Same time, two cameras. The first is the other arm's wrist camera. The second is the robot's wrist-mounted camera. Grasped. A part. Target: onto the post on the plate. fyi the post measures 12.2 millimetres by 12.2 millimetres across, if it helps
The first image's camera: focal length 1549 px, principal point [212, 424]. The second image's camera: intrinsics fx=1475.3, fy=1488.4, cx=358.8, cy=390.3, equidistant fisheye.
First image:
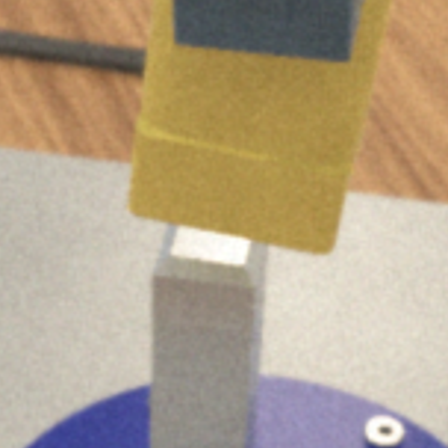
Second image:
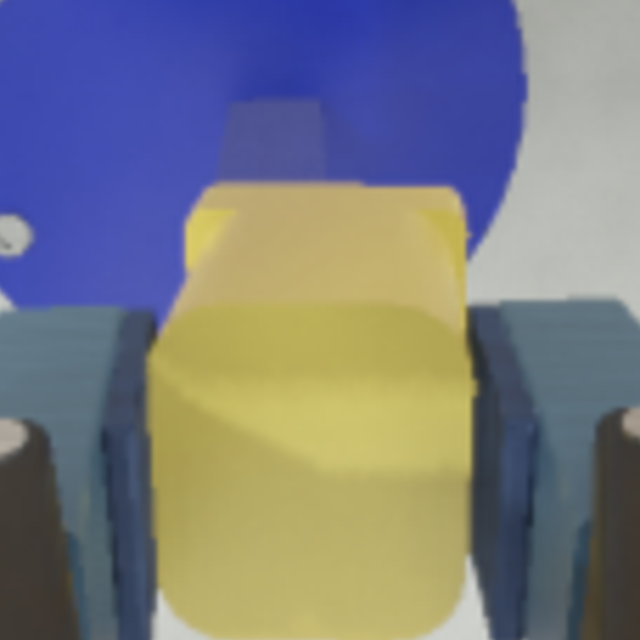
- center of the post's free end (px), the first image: [212, 237]
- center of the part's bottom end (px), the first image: [245, 182]
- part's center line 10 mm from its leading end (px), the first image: [258, 102]
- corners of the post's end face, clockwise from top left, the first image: [183, 211], [254, 221], [242, 264], [170, 254]
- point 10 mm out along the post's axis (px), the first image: [215, 166]
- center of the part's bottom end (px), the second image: [330, 311]
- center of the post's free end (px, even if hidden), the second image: [268, 307]
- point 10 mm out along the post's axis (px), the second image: [267, 347]
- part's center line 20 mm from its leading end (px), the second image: [321, 386]
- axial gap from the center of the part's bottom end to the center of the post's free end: 12.4 mm
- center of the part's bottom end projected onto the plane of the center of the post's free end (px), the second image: [327, 264]
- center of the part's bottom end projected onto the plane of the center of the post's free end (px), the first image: [240, 271]
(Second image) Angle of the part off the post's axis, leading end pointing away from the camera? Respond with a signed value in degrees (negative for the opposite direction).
5
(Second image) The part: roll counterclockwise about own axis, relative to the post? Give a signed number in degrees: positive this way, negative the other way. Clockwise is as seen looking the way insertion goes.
-1
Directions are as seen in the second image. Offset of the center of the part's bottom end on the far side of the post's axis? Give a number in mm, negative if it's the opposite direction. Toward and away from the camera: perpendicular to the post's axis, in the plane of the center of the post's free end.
-4.3
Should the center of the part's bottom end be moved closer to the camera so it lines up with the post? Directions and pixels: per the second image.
no
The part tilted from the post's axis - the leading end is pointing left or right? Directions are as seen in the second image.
right
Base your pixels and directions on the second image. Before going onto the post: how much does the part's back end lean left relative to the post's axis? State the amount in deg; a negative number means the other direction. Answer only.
3
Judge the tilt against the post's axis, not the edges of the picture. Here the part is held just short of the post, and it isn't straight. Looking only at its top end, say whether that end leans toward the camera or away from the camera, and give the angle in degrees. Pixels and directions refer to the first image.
Away from the camera, 3°
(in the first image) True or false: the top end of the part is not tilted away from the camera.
False
